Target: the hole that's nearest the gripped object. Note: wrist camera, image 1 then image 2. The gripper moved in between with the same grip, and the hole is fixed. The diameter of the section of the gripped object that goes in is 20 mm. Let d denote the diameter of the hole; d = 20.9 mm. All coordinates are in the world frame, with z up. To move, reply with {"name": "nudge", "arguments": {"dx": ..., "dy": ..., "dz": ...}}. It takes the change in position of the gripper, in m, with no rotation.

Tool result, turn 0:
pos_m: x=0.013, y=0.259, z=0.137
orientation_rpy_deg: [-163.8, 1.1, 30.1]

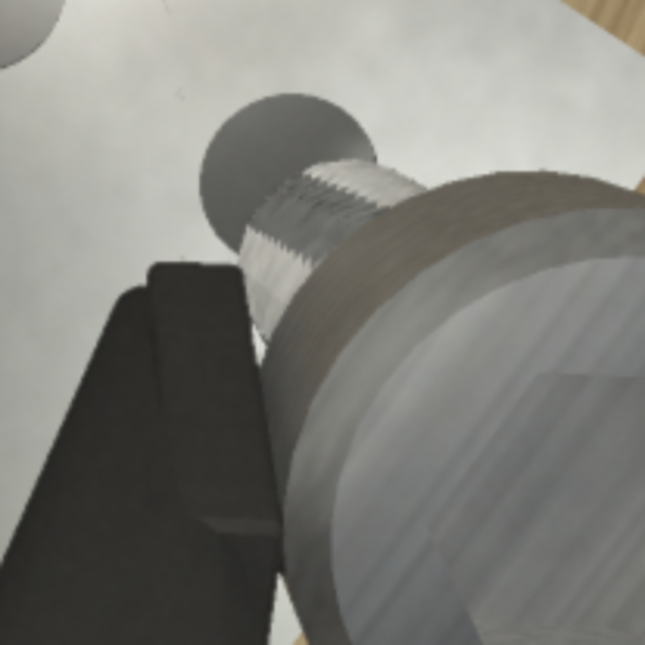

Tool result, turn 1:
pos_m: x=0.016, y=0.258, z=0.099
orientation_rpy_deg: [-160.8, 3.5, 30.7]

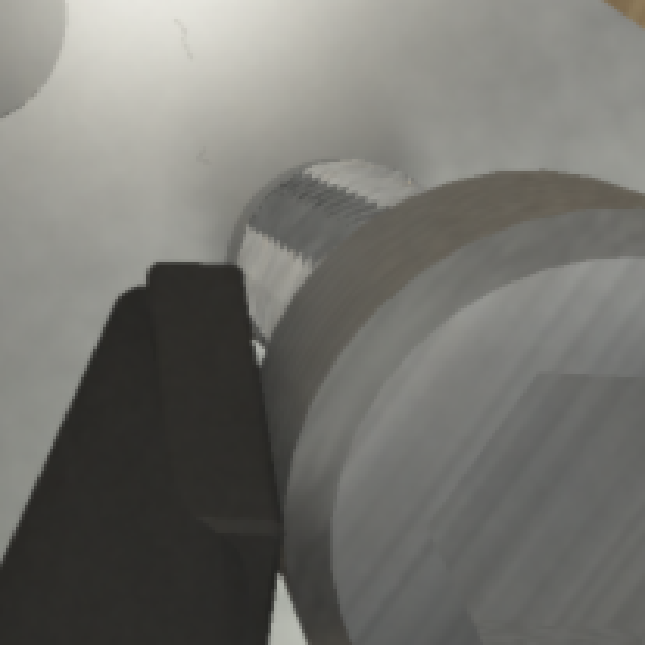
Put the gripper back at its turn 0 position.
{"name": "nudge", "arguments": {"dx": -0.003, "dy": 0.001, "dz": 0.038}}
